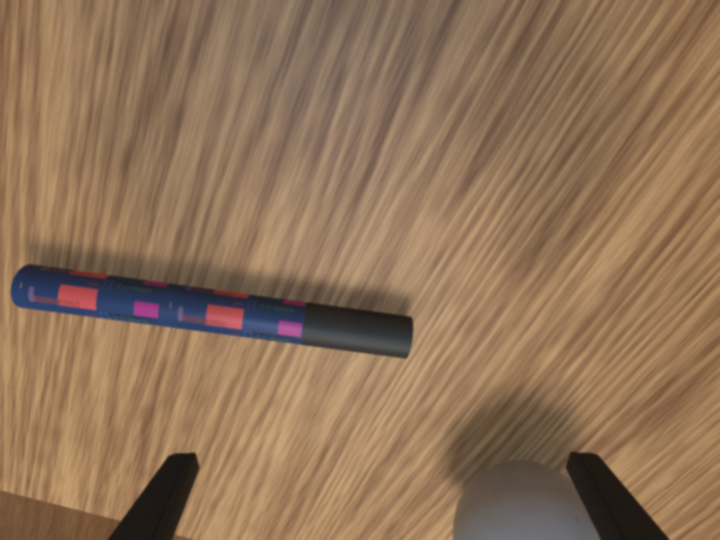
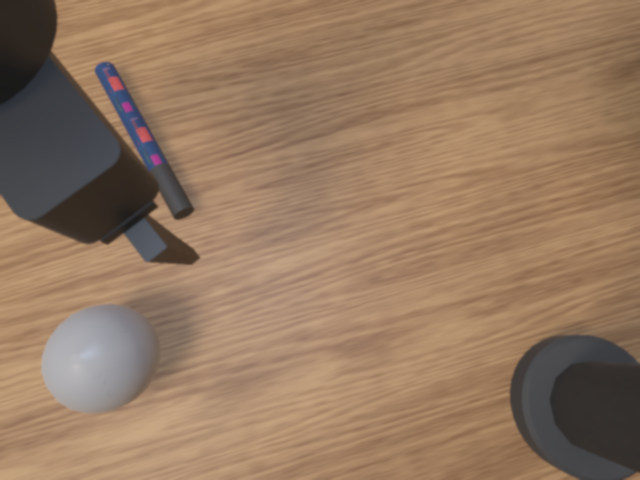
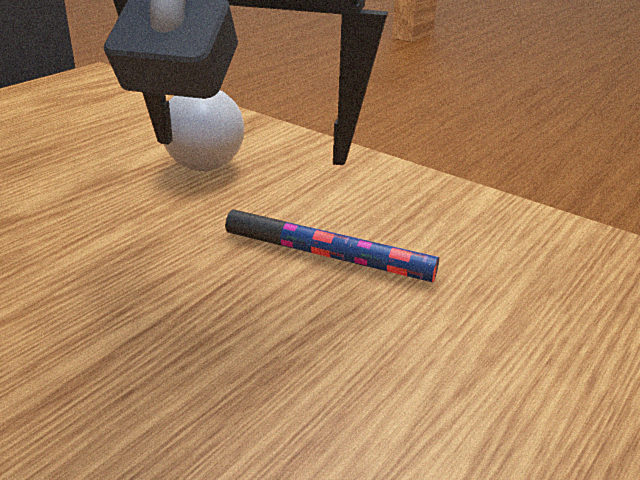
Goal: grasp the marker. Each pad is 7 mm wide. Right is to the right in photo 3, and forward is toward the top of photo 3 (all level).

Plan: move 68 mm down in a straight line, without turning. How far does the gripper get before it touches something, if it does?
About 56 mm
